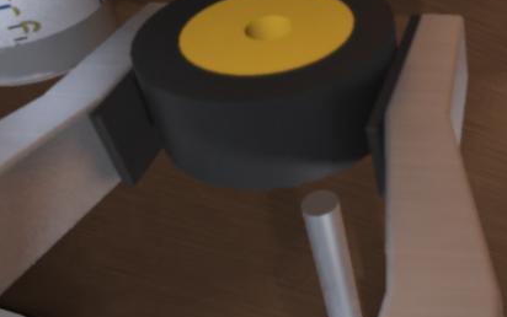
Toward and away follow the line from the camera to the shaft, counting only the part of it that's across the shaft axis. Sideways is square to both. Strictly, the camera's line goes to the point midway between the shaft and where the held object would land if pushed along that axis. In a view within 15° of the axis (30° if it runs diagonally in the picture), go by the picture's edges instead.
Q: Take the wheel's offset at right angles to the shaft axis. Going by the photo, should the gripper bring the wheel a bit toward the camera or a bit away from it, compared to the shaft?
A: A bit away from the camera, 2.7 mm.
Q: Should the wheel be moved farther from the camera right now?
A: Yes
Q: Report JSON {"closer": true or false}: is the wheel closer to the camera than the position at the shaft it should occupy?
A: {"closer": true}
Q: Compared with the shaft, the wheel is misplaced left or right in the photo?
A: Left
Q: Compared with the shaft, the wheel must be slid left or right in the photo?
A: Right
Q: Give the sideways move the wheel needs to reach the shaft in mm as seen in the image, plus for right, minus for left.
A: +1.6 mm
